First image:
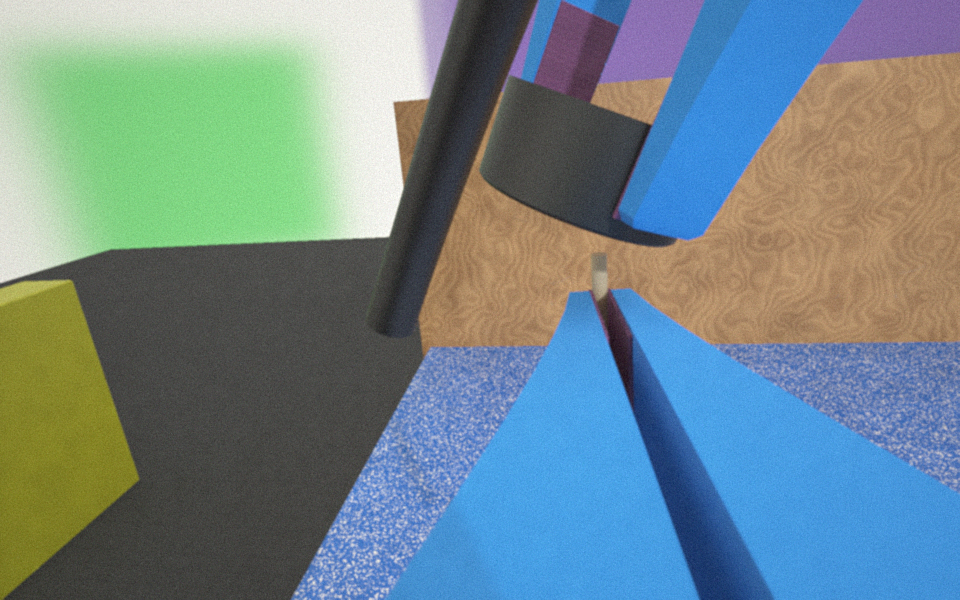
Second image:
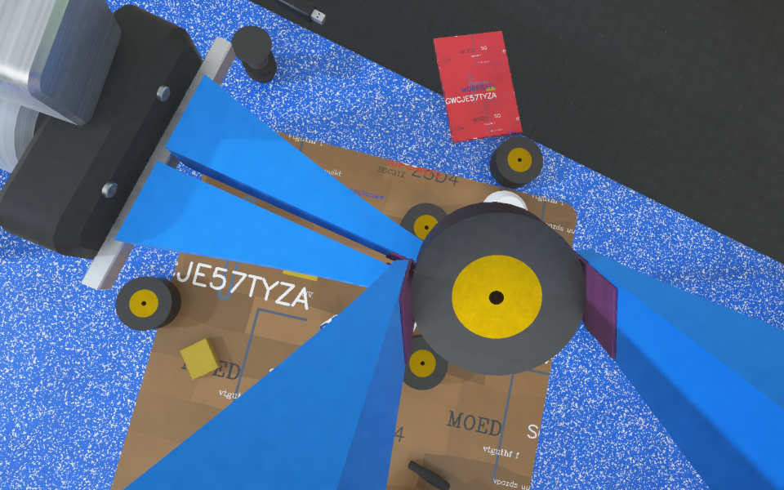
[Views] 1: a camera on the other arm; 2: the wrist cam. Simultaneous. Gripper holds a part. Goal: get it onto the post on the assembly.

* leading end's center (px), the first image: (575, 205)
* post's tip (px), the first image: (598, 254)
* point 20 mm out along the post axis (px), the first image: (596, 165)
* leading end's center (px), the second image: (488, 274)
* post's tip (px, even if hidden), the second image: (480, 294)
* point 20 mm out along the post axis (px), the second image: (500, 293)
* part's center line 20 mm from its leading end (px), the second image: (496, 297)
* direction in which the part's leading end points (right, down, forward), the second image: [0.11, -0.23, 0.97]
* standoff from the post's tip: 0.0123 m
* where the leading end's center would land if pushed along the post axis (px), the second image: (477, 276)
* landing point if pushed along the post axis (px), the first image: (577, 259)
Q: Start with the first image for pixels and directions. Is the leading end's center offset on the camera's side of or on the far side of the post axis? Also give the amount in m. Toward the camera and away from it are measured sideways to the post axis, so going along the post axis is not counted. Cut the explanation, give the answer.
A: camera's side, 0.0036 m
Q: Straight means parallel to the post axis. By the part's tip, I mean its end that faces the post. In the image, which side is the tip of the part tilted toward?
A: Left
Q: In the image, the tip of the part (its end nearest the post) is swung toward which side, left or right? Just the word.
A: left
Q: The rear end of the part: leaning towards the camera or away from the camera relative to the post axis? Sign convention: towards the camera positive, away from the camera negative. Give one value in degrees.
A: 0
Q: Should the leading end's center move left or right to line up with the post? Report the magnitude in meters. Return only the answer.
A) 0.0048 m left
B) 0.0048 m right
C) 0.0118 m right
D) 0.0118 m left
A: B
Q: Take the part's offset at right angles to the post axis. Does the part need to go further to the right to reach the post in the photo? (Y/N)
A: Y
